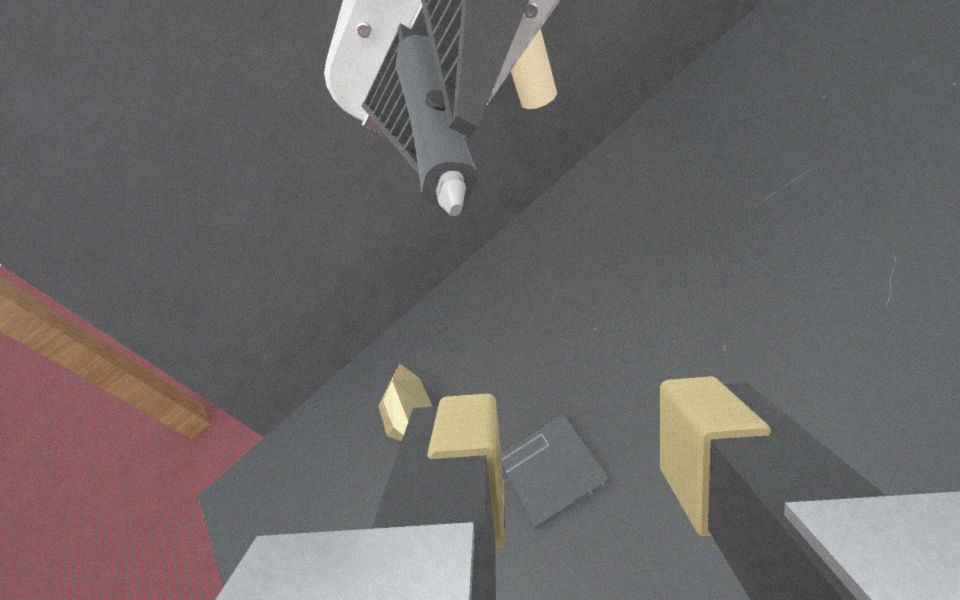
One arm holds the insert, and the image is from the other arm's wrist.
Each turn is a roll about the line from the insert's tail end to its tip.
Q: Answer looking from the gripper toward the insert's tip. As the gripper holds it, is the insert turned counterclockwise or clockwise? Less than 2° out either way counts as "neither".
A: clockwise

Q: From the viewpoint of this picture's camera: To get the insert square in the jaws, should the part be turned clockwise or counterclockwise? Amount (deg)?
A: clockwise, 15.5°

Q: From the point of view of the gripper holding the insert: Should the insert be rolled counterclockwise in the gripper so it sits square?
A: yes
